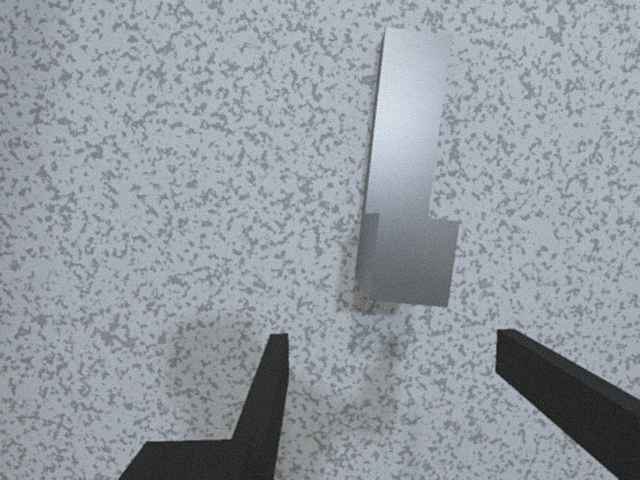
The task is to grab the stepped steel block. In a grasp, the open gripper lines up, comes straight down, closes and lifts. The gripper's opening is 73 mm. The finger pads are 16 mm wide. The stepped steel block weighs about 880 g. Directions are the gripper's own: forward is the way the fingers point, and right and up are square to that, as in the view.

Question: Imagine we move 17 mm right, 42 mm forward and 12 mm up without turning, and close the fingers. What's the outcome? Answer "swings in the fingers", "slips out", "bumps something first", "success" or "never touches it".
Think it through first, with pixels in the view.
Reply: Open fingertips: (331, 288) and (476, 285)
Their height above the table: 36 mm
Way in: clear.
The fingers overlap it by 12 mm from their tips.
Width at the pads: 37 mm
Once gripped, the pads press on it head-on.
Weight: about 880 g
Center of mass: (400, 204), 43 mm horizontally from the middle of where it's gripped
That's more twist than the pads can resist.
Answer: swings in the fingers
